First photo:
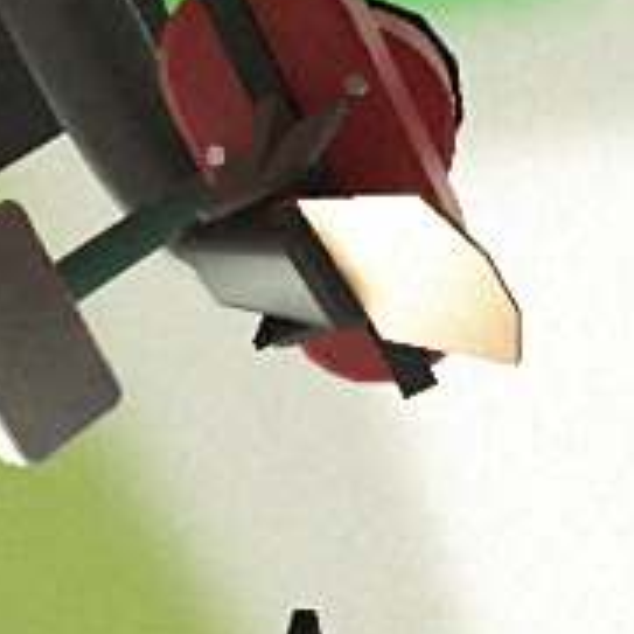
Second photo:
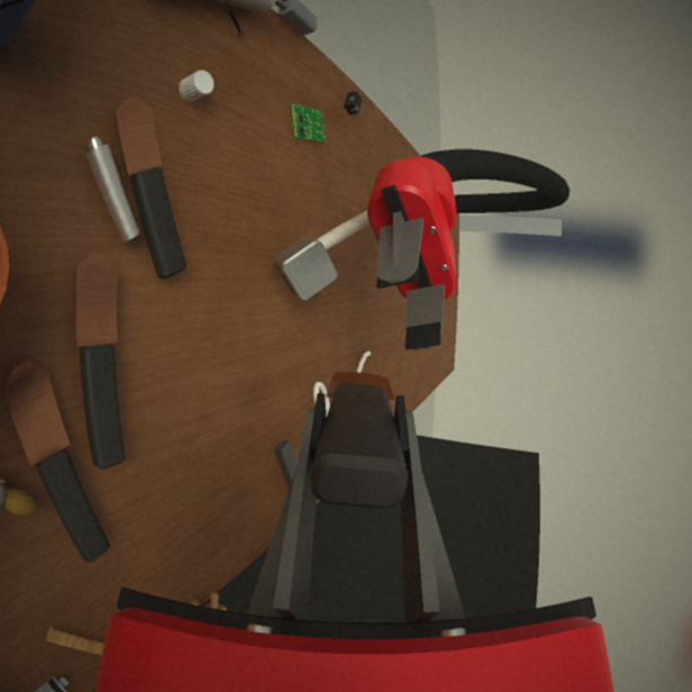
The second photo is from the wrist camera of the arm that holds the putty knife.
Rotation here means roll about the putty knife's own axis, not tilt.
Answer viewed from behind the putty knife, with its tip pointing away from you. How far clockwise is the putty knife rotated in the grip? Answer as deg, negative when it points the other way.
5
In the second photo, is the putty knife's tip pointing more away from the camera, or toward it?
Away
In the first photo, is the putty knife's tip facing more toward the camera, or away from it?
Toward
